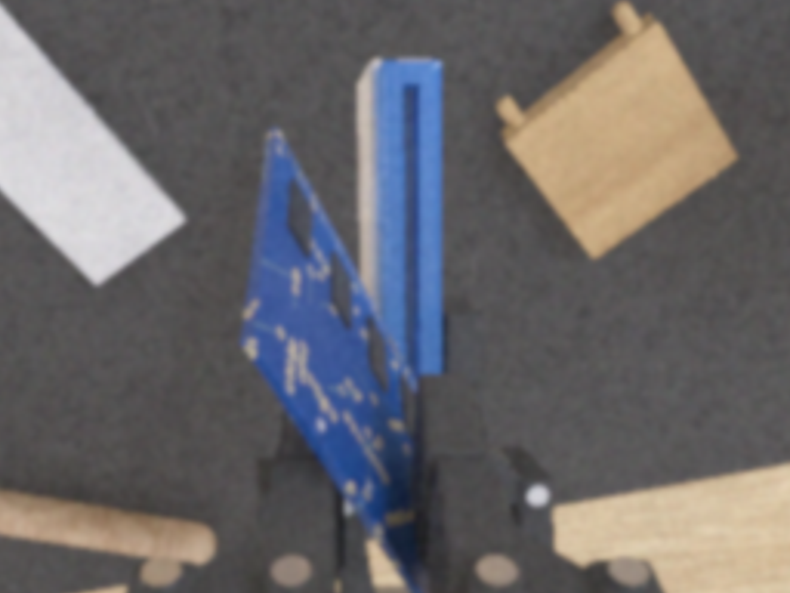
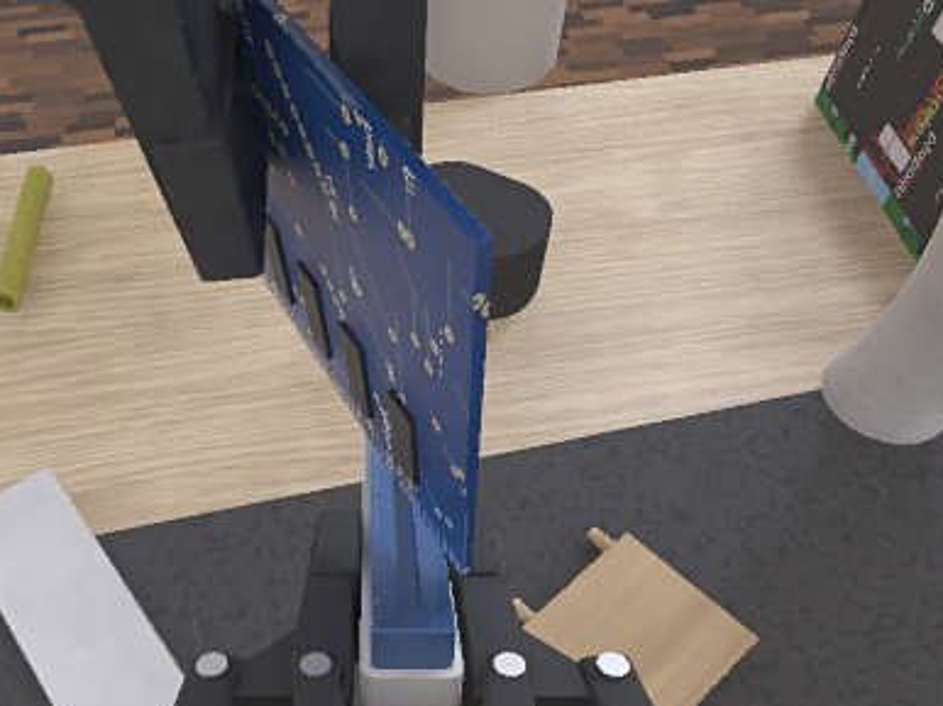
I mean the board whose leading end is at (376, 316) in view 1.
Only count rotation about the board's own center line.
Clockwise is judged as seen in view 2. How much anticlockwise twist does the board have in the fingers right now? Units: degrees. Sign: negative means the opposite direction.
26
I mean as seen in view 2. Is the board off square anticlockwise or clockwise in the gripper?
Anticlockwise
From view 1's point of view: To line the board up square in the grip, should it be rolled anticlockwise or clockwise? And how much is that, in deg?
26 degrees clockwise
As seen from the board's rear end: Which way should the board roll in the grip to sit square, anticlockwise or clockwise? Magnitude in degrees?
26 degrees clockwise
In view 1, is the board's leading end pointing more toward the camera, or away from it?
Away
